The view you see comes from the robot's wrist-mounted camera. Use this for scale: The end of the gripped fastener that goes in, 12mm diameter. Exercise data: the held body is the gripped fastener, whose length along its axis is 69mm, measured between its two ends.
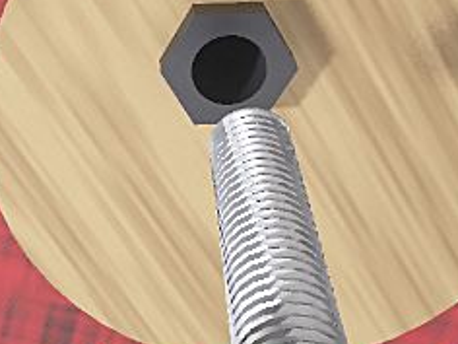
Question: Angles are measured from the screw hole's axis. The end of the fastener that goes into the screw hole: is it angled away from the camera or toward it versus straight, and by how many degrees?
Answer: Toward the camera, 3°

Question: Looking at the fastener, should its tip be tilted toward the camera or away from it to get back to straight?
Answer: away

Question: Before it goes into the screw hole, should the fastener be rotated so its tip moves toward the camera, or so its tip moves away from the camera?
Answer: It should be rotated so its tip moves away from the camera.

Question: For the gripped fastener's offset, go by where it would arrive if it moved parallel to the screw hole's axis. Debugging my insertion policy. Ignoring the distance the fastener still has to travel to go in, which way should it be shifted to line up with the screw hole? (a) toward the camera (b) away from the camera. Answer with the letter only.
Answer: a

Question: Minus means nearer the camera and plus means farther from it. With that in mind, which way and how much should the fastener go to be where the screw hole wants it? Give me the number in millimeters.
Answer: -1.4 mm
